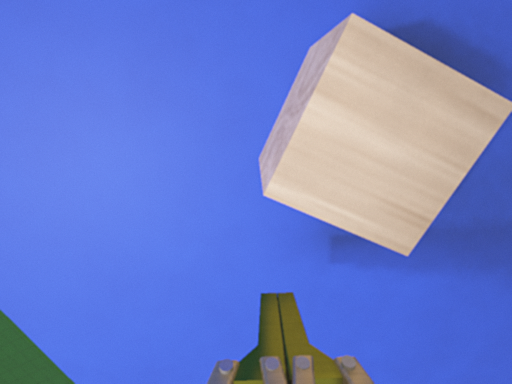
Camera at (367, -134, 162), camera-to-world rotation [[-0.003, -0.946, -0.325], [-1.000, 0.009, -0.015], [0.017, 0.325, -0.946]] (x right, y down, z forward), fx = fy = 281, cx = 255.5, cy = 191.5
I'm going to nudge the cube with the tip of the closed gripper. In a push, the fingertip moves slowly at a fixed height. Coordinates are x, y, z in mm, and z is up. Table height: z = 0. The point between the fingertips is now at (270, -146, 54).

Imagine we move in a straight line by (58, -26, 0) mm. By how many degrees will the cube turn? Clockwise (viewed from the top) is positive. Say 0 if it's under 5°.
0

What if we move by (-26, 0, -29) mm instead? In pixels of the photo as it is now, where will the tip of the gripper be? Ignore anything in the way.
(271, 309)
